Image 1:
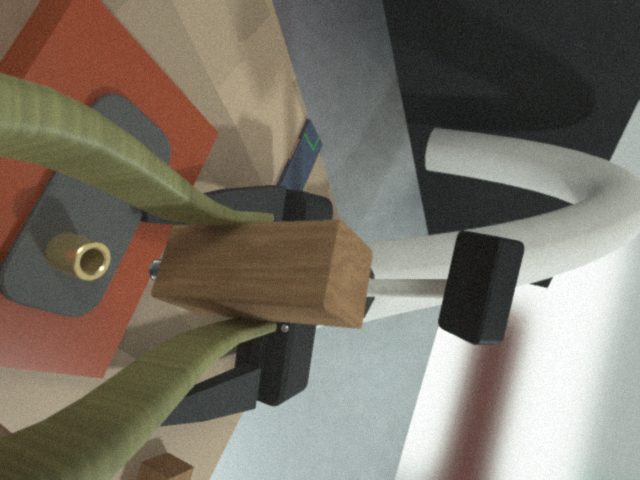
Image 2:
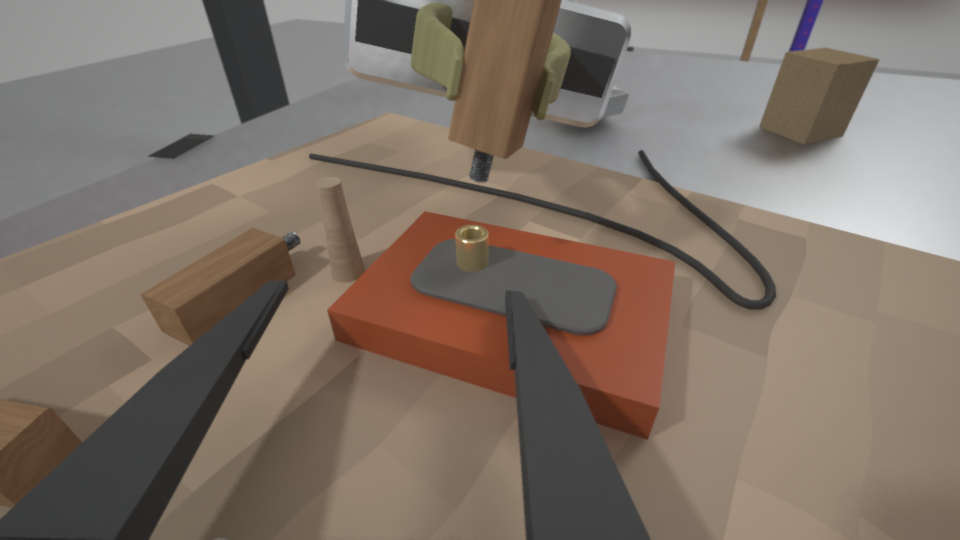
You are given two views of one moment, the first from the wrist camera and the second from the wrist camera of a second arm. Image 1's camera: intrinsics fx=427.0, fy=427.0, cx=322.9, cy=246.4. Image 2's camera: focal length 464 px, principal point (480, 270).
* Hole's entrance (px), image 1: (93, 261)
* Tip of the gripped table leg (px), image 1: (157, 270)
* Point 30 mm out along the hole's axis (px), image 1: (154, 282)
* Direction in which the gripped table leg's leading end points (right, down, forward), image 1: [-0.87, 0.01, 0.49]
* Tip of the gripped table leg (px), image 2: (478, 179)
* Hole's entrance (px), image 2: (471, 232)
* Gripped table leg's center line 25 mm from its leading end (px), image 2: (492, 115)
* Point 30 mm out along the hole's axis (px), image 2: (470, 168)
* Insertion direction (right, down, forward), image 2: [0.01, 0.80, 0.60]
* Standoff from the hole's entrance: 27.2 mm
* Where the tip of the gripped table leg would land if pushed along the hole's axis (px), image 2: (478, 237)
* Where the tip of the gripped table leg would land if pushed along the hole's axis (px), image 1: (103, 252)
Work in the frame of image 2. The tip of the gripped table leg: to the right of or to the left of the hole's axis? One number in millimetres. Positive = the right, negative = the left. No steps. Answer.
3.0
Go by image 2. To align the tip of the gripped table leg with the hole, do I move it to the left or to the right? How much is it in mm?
3.0 mm left
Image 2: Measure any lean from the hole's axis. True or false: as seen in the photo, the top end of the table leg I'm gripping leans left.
False
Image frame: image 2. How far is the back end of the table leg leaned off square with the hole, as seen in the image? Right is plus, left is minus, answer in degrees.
13°
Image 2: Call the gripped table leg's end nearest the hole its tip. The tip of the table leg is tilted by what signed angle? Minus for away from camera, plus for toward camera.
+4°
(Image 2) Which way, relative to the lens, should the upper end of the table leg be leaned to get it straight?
Toward the lens
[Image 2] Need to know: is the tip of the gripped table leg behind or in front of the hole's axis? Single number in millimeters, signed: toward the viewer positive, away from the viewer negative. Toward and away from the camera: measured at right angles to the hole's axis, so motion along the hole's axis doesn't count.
3.6
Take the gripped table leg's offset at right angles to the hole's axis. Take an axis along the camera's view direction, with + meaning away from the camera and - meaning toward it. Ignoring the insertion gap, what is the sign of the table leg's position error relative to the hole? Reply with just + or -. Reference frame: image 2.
-
